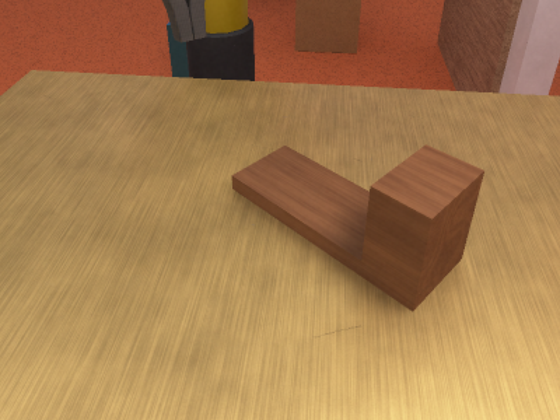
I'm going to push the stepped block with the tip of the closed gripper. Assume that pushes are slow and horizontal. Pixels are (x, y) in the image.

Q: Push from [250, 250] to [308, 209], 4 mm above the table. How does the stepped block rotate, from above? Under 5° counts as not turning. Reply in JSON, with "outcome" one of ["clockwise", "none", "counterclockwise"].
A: {"outcome": "clockwise"}
